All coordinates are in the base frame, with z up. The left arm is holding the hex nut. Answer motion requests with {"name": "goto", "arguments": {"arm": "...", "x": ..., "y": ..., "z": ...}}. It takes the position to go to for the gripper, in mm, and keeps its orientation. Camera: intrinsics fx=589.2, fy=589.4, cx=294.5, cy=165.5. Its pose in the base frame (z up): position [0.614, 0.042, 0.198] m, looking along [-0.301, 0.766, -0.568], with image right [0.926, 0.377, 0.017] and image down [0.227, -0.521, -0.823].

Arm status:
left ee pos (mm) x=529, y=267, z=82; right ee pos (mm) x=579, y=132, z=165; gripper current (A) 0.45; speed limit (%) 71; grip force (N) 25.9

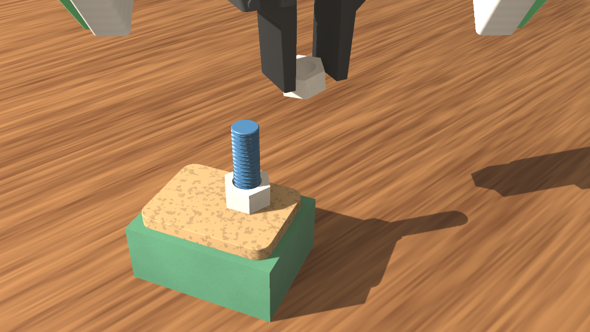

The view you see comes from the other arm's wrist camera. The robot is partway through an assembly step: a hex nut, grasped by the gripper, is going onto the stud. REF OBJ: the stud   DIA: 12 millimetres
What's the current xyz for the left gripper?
x=529, y=267, z=82
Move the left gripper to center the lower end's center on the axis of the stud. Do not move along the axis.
{"name": "goto", "arguments": {"arm": "left", "x": 519, "y": 227, "z": 82}}
